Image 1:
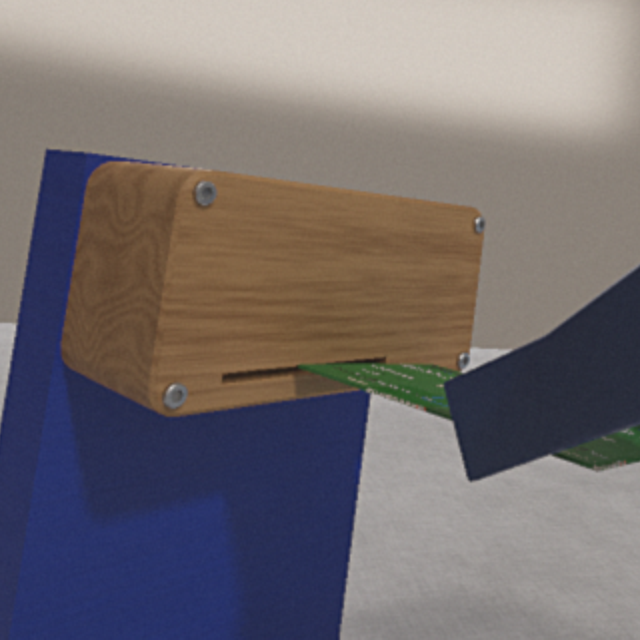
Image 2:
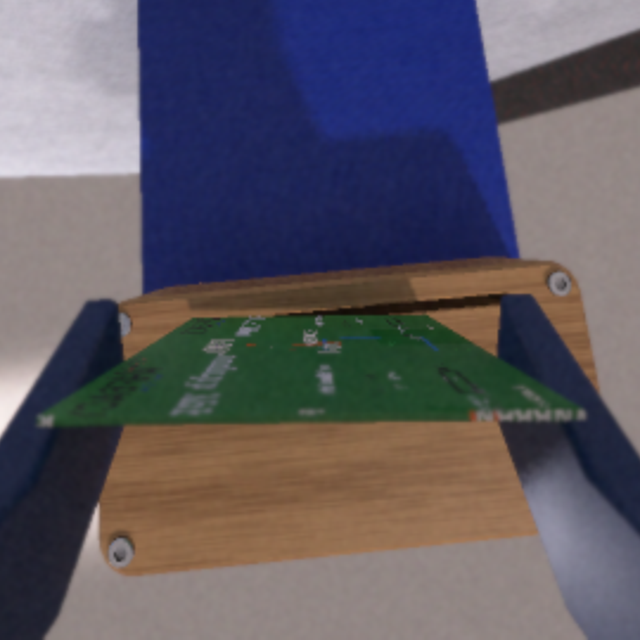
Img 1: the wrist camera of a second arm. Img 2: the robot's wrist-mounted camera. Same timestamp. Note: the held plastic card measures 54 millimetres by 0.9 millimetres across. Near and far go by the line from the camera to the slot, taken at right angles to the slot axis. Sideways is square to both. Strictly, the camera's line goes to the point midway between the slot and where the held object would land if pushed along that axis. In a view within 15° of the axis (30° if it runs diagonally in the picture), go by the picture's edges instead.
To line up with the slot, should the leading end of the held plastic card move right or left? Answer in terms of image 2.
right
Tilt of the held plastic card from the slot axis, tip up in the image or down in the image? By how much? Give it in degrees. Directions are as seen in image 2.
0°
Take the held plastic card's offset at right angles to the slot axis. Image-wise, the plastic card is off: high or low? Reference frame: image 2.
Low
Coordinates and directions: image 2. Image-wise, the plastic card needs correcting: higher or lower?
Higher
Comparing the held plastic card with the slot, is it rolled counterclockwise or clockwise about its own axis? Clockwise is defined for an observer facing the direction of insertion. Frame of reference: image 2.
clockwise
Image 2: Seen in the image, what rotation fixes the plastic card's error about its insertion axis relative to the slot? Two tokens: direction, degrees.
anticlockwise 4
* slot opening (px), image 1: [313, 369]
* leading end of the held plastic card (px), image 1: [371, 365]
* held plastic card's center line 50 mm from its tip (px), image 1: [517, 411]
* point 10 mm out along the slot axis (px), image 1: [339, 378]
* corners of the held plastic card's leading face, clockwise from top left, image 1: [302, 364], [429, 363], [429, 366], [301, 367]
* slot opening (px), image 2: [391, 309]
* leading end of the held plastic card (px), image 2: [309, 318]
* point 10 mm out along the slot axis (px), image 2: [397, 313]
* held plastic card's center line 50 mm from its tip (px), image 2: [310, 355]
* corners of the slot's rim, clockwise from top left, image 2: [274, 314], [506, 292], [508, 303], [274, 325]
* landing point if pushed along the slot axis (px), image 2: [309, 316]
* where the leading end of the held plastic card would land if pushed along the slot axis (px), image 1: [366, 363]
